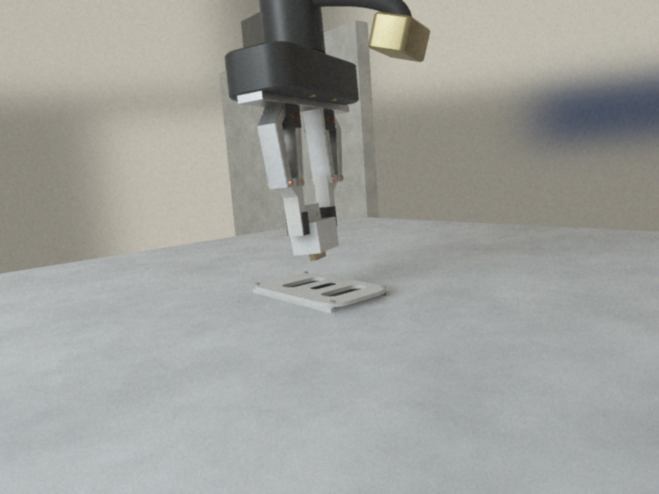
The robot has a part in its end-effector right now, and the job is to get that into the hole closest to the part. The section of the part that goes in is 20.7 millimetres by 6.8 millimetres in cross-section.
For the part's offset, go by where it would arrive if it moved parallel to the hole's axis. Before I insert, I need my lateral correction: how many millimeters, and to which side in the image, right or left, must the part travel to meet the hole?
2.3 mm, right

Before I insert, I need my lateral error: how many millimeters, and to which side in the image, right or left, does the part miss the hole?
2.3 mm, left

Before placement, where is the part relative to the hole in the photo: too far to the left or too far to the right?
It's too far to the left.

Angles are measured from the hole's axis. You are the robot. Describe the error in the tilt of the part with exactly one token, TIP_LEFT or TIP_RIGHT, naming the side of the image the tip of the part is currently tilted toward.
TIP_RIGHT

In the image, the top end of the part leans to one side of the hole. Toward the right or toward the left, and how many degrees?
Toward the left, 5°

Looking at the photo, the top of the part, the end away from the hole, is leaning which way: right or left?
left
